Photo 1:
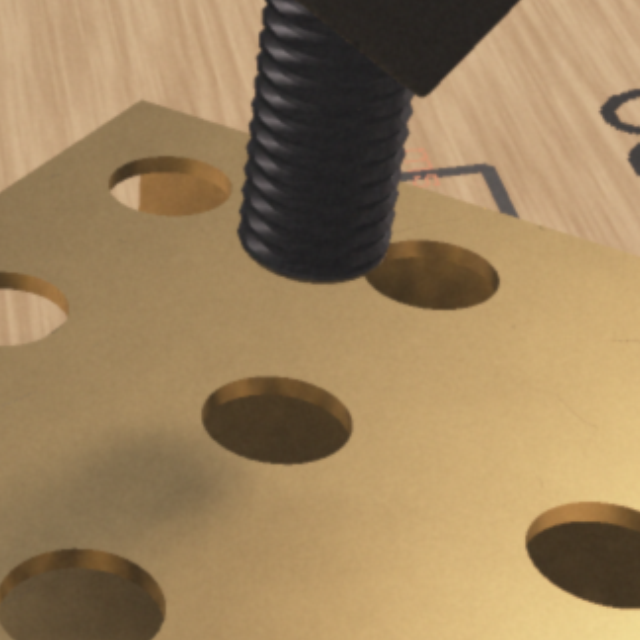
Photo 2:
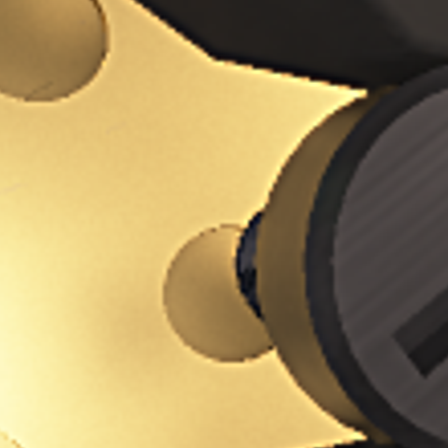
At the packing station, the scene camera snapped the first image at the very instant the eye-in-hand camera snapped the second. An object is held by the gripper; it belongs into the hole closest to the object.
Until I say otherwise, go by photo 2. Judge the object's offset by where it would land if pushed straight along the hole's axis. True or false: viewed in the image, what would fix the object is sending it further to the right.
False

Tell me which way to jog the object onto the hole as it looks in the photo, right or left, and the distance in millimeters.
Left, 3.9 millimeters

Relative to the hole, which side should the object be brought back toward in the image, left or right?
Left

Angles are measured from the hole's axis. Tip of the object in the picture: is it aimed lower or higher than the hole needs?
higher

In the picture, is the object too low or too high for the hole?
It's too high in the picture.
